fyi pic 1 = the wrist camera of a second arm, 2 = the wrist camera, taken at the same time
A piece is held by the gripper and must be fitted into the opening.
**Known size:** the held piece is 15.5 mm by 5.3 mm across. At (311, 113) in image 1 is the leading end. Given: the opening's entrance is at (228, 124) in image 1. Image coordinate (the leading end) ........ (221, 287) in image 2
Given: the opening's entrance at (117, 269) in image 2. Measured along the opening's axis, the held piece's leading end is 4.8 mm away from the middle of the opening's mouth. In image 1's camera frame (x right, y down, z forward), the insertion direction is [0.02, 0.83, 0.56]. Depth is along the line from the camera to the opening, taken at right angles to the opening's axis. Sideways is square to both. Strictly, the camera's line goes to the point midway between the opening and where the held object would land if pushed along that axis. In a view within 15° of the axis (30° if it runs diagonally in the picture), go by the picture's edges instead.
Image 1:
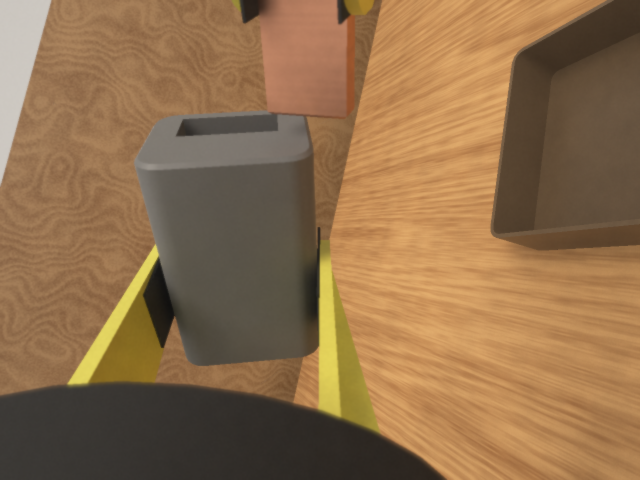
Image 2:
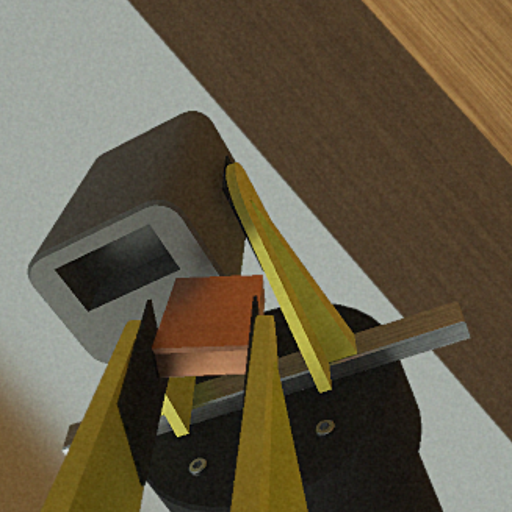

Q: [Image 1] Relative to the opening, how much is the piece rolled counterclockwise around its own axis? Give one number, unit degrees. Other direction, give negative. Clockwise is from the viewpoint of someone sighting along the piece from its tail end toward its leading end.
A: -23.8
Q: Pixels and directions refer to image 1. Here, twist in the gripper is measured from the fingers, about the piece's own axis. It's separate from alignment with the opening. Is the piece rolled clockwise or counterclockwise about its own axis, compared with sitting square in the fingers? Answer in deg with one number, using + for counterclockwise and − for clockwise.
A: 0.0
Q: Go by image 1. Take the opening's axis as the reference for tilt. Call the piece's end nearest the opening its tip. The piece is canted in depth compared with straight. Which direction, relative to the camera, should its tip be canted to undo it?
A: Away from the camera
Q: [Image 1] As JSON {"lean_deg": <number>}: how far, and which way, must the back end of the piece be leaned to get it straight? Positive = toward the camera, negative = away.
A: {"lean_deg": 2.4}
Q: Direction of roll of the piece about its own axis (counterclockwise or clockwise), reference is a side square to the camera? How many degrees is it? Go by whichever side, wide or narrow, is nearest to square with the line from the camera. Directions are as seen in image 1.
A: Clockwise, 19.9 degrees
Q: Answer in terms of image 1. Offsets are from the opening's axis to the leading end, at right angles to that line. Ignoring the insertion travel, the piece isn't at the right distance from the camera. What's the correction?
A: Move it farther from the camera.
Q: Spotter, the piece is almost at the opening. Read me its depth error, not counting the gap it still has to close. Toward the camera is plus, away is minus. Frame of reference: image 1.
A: +10.2 mm
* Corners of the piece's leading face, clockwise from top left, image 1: (271, 114), (280, 107), (350, 112), (344, 119)
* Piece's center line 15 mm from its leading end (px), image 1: (307, 26)
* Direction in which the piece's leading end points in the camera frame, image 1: [0.03, 0.85, 0.52]
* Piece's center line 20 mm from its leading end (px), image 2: (207, 349)
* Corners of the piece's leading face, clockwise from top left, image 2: (180, 279), (260, 276), (262, 296), (183, 299)
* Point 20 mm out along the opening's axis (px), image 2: (92, 330)
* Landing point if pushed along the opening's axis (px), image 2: (223, 274)
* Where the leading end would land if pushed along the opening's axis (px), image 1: (311, 137)
